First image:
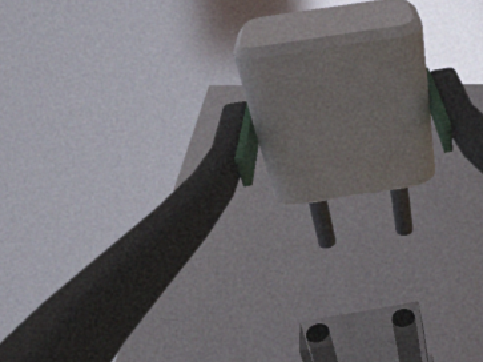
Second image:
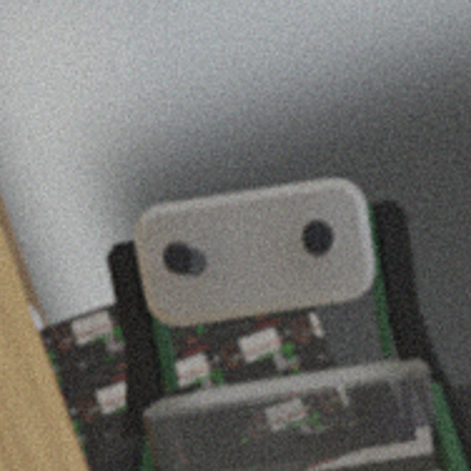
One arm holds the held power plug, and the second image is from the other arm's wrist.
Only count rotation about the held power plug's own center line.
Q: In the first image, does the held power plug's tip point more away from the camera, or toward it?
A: Away
